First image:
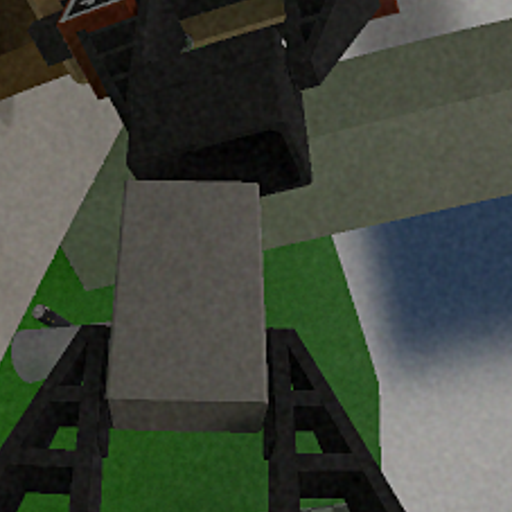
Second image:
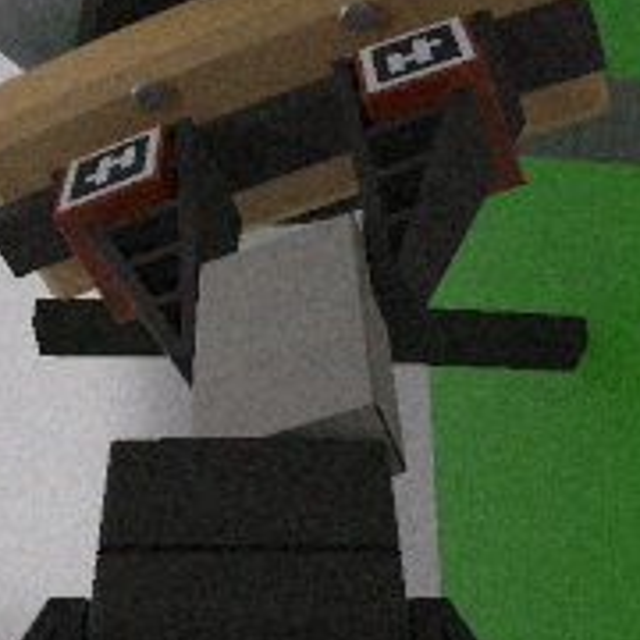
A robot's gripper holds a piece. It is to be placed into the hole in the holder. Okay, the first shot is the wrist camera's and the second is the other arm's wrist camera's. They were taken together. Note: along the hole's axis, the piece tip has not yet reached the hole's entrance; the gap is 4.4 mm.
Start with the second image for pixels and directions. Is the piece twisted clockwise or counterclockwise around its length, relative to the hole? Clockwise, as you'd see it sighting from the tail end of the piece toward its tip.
Clockwise

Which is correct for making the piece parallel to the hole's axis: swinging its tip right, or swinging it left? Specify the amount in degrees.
0.3 deg right

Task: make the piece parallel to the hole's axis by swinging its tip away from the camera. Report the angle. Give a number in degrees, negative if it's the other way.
0.0

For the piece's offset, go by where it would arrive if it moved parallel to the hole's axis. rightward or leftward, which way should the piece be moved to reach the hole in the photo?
leftward

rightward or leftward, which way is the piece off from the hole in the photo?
rightward
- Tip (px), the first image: [191, 202]
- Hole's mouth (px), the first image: [220, 173]
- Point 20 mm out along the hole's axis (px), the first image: [222, 278]
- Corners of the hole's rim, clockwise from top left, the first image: [135, 166], [279, 127], [303, 182], [169, 215]
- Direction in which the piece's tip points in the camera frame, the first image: [0.03, -0.83, 0.55]
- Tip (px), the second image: [297, 466]
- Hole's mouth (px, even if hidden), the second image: [248, 496]
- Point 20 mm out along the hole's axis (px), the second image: [248, 371]
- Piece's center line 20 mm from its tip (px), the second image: [293, 347]
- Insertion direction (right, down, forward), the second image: [0.00, 0.72, -0.69]
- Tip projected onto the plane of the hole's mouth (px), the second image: [299, 496]
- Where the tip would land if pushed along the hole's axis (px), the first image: [191, 181]
